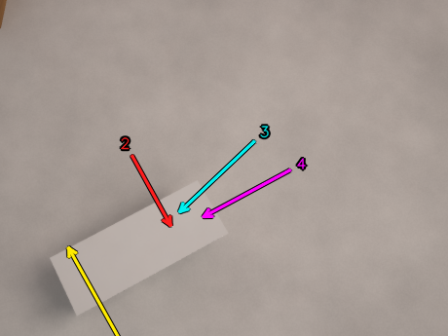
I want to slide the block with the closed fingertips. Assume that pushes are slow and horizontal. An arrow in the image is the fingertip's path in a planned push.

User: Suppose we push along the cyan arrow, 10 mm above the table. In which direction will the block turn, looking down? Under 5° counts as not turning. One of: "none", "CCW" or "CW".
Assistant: none
